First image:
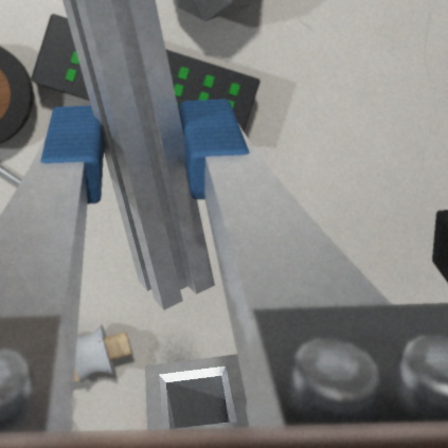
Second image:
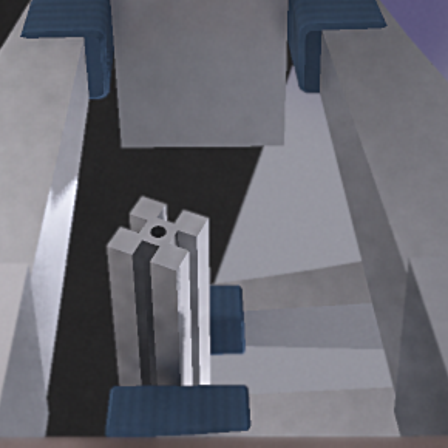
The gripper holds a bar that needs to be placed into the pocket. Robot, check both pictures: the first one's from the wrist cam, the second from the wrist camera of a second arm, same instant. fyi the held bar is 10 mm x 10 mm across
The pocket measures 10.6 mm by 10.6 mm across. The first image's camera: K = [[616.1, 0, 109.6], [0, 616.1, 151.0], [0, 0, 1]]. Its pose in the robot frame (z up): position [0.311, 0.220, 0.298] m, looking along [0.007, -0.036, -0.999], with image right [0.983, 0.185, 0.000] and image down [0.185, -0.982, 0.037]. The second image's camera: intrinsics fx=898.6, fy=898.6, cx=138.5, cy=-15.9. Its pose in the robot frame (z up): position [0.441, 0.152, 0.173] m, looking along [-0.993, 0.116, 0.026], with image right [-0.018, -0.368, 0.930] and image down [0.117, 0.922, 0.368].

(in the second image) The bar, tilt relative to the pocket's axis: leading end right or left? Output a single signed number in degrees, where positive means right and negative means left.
0

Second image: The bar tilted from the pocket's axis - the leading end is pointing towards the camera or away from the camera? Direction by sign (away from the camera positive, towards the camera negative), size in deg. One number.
-3

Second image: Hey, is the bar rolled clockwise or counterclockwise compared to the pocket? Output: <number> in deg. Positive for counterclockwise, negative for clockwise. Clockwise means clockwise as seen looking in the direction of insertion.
24

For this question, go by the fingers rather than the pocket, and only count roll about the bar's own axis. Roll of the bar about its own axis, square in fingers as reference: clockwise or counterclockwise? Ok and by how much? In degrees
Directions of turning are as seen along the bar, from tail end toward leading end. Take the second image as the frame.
counterclockwise, 24°
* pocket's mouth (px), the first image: [195, 396]
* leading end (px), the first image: [175, 283]
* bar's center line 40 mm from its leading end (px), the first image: [124, 69]
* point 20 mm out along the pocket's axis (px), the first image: [180, 310]
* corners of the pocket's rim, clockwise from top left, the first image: [165, 378], [220, 371], [229, 417], [168, 424]
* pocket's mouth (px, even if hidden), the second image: [201, 100]
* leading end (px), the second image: [158, 231]
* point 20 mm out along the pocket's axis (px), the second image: [205, 226]
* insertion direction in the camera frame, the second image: [-0.05, -0.89, -0.46]
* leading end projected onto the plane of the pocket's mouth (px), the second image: [150, 100]
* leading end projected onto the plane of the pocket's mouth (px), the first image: [191, 371]
